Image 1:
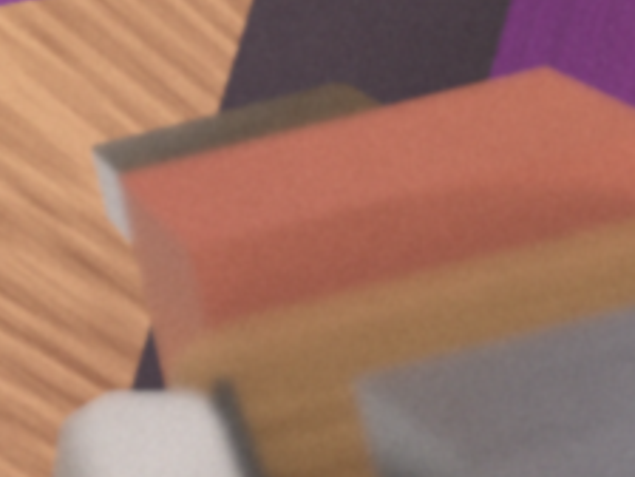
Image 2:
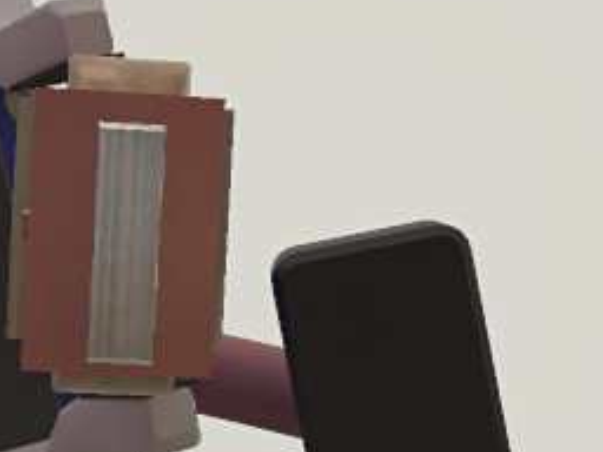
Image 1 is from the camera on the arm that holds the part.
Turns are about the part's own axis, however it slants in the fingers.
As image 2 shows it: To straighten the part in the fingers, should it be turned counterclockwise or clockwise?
Counterclockwise

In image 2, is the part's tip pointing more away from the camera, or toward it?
Toward

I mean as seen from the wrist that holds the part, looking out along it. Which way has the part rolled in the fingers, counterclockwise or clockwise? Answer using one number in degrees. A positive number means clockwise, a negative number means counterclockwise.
-16
